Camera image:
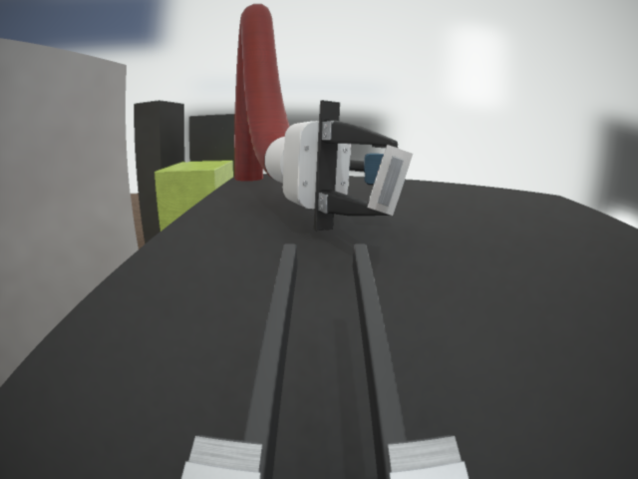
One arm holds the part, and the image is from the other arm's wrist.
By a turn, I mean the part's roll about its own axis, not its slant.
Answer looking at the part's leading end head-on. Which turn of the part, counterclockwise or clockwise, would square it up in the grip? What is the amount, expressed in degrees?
13° counterclockwise
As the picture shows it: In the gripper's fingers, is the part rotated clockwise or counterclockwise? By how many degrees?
13° clockwise
